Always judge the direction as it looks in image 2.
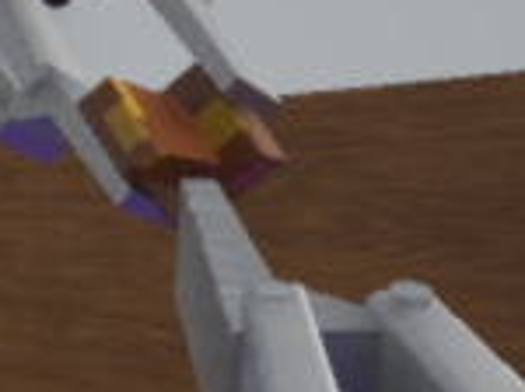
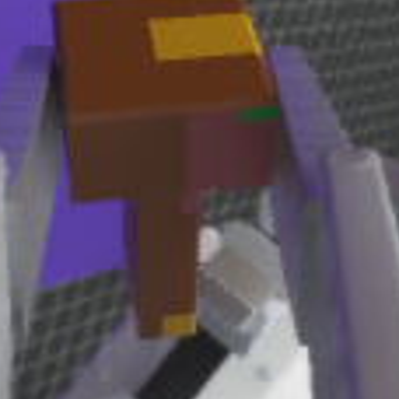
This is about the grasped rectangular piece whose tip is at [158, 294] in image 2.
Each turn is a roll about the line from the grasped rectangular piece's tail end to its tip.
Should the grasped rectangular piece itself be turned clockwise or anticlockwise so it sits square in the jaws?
Clockwise

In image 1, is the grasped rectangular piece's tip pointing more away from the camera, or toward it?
Toward

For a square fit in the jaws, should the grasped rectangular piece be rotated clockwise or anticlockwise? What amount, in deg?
Clockwise, 8 degrees
